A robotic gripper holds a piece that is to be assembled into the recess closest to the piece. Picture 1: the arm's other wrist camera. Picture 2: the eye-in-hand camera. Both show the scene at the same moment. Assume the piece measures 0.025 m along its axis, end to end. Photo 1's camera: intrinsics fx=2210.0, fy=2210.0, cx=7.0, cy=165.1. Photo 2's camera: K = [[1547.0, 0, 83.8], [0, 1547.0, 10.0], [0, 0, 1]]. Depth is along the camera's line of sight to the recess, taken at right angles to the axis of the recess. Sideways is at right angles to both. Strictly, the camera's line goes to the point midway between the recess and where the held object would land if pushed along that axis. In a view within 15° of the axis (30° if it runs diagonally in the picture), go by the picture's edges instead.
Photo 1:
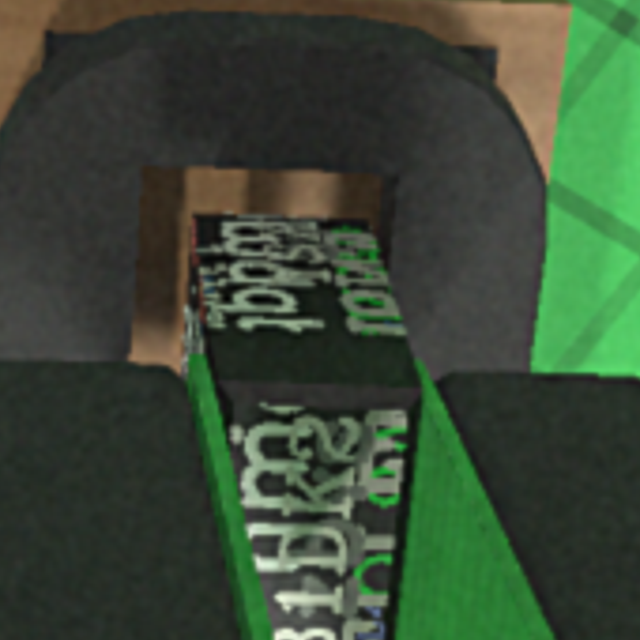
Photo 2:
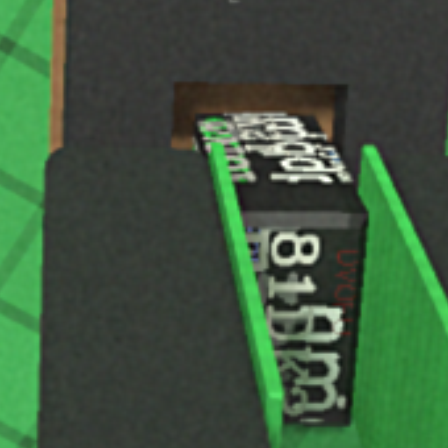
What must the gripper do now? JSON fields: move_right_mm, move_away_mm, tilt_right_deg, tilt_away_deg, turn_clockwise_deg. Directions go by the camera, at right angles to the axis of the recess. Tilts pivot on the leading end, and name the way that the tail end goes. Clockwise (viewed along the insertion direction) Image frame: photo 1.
{"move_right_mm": -0.7, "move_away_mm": -0.2, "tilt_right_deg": 0, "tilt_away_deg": 0, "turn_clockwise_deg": 0}
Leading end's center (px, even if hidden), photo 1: (267, 342)
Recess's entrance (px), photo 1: (256, 340)
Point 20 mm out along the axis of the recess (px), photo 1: (287, 493)
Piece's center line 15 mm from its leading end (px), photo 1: (289, 452)
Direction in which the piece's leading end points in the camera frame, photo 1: [0.02, -0.37, 0.93]
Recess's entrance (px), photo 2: (253, 203)
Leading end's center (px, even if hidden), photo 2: (247, 203)
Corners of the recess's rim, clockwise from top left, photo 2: (174, 81), (348, 84), (329, 319), (162, 317)
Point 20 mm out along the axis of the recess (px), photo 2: (288, 294)
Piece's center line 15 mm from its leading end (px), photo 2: (272, 270)
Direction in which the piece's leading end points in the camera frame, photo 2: [-0.05, -0.27, 0.96]
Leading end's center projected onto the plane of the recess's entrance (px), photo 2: (246, 203)
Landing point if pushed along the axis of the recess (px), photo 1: (266, 340)

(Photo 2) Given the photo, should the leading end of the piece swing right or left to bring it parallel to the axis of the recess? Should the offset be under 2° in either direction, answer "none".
none
